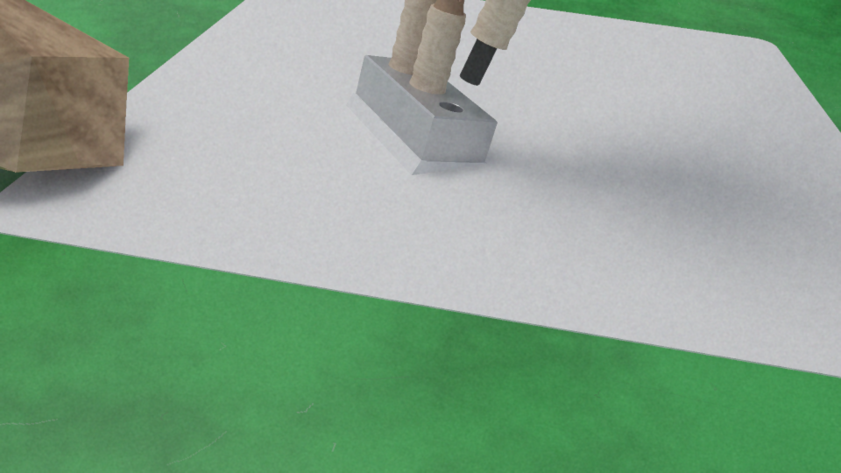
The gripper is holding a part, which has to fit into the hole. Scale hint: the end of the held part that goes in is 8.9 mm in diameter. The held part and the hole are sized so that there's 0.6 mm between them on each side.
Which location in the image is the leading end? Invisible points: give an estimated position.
(469, 80)

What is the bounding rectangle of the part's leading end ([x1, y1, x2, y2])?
[459, 75, 478, 85]

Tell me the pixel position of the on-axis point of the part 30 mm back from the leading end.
(503, 10)

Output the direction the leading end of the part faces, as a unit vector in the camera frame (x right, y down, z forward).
[-0.40, 0.81, 0.43]

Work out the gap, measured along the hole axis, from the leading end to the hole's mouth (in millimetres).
11.5 mm

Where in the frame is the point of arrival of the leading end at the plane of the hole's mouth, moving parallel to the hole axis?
(461, 107)

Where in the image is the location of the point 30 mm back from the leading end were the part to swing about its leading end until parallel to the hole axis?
(491, 6)

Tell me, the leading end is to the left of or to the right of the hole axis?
right

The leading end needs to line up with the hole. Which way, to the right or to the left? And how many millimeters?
left, 3.9 mm

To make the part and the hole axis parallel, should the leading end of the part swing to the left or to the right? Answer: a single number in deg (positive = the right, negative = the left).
9.1

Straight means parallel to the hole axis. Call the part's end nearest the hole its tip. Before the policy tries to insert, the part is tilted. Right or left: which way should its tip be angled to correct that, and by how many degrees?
Right, 9.1 degrees

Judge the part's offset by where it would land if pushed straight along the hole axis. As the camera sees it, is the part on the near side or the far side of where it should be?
the far side

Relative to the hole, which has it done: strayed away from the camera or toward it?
away
